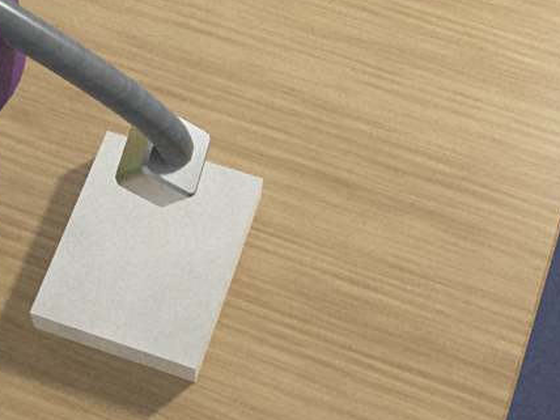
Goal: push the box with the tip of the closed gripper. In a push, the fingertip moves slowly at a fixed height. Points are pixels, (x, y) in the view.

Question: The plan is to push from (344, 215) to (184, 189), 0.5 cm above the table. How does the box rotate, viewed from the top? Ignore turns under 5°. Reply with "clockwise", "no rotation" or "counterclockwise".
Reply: counterclockwise
